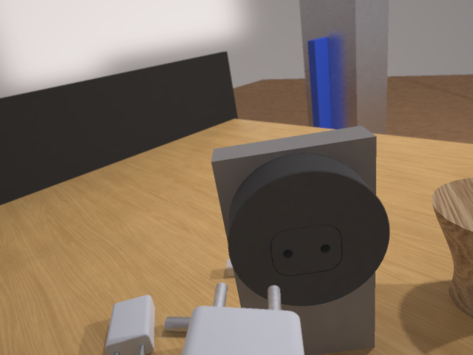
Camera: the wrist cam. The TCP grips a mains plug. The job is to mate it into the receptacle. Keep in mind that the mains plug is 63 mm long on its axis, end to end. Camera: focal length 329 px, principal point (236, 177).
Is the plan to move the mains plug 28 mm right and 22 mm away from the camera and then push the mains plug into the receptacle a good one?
No. Tilt the mains plug's tail end 5° right, pivoting on its leading end. Roll it 9° counterclockwise, as seen from its tail end. Then make that move, and slide it straight in.

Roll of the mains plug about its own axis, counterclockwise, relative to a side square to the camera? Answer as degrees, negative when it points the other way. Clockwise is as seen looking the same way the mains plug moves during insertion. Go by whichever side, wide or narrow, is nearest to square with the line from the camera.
2
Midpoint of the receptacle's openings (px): (306, 251)
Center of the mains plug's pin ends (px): (247, 287)
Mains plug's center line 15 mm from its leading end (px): (245, 320)
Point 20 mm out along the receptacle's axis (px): (315, 277)
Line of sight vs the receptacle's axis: 38°
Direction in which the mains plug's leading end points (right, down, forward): [0.08, -0.41, 0.91]
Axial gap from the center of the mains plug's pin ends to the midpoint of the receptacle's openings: 43 mm
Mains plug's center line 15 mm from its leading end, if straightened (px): (249, 320)
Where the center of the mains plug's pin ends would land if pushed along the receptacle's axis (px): (244, 225)
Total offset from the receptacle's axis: 35 mm
